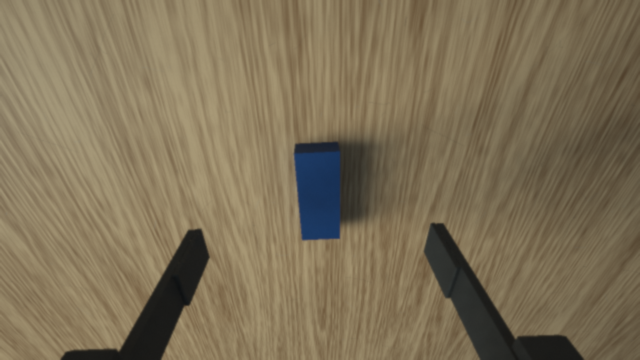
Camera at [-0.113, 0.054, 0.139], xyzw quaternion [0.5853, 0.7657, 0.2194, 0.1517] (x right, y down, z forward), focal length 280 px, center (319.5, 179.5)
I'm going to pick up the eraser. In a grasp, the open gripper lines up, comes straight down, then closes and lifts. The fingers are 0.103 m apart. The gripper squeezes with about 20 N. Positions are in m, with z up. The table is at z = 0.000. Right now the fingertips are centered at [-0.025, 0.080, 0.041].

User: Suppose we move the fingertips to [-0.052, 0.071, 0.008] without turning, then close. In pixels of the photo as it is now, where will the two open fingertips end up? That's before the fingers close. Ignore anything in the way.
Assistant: [214, 157] and [412, 153]

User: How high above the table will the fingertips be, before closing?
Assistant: 0.008 m

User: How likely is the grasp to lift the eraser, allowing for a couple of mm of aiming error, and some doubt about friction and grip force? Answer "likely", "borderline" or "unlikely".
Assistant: likely
